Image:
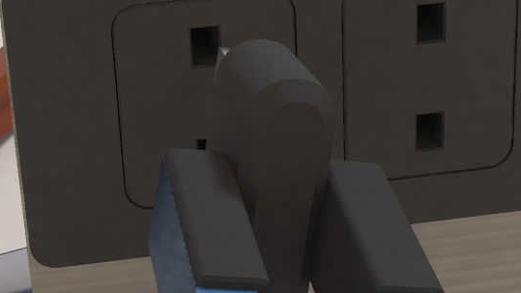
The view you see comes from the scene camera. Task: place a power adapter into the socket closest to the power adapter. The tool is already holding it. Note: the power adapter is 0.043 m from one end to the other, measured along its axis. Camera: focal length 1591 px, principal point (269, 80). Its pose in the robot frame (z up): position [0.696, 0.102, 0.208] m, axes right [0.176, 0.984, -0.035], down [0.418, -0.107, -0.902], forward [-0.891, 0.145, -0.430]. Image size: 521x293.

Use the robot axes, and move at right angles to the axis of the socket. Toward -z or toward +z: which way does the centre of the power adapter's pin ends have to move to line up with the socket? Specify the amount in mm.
0.0 mm
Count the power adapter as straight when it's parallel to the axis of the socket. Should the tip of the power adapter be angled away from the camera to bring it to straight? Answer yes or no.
no
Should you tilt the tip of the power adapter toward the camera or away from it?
toward
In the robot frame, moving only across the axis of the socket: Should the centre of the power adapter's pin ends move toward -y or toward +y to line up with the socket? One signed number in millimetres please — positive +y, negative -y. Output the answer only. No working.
-0.4
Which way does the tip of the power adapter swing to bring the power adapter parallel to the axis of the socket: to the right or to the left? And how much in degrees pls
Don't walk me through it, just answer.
Right, 6°
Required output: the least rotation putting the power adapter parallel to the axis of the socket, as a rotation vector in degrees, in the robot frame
[0, 6, -5]
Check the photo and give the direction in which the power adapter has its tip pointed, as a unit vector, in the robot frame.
[-0.99, -0.08, -0.11]
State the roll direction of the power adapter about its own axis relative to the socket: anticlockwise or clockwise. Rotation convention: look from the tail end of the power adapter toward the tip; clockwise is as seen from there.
Clockwise
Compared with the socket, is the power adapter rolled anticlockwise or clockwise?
Clockwise
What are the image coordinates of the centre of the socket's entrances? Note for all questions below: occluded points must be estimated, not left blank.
(208, 102)
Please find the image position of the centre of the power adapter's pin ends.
(218, 124)
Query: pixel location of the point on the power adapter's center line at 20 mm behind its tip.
(245, 165)
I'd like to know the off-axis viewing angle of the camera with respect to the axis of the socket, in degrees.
27°
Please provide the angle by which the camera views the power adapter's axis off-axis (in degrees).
23°
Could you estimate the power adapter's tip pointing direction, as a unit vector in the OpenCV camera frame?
[-0.25, -0.30, 0.92]
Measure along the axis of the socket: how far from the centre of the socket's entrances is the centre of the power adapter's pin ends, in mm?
8.8 mm
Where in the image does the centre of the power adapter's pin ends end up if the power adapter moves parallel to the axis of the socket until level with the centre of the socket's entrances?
(210, 102)
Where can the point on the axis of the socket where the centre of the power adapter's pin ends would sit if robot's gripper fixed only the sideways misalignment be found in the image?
(216, 124)
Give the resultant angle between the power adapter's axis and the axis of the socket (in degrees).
8°
